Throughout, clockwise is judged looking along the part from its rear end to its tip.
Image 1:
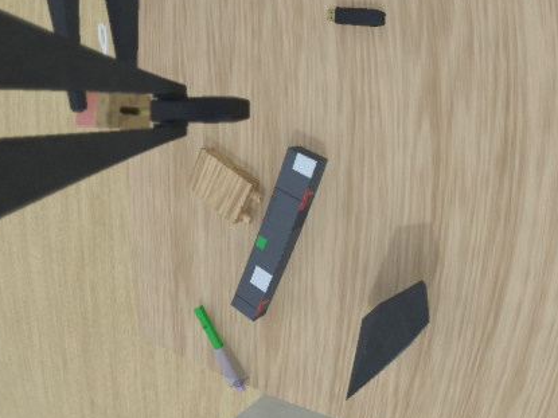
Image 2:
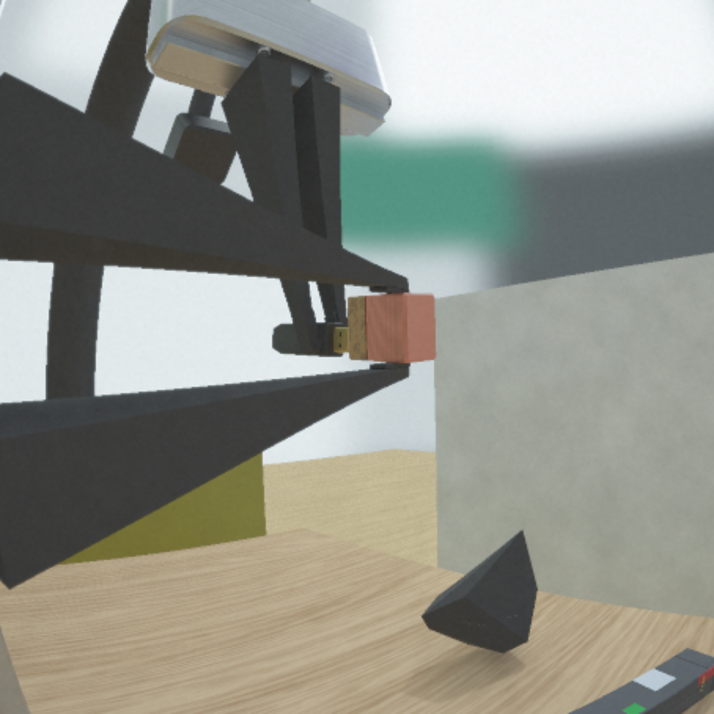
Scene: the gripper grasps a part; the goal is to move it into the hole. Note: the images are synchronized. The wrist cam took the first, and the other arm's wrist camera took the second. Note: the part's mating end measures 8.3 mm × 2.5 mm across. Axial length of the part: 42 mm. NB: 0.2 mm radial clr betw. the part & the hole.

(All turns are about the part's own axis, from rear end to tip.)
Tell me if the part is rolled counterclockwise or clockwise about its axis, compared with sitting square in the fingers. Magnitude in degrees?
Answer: 1° clockwise
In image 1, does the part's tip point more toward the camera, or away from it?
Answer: Away
